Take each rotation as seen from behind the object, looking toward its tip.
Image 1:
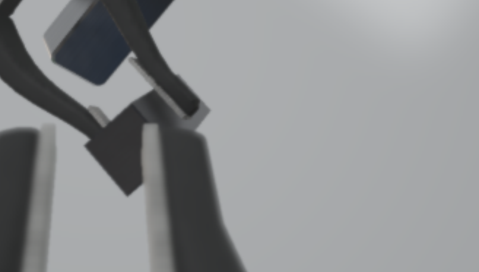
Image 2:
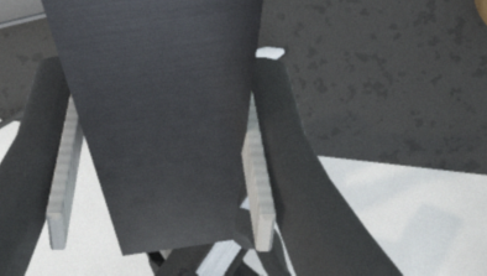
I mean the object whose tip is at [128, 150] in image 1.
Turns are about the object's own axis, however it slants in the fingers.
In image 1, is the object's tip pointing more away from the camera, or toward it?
Toward
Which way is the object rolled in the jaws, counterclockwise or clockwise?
Counterclockwise
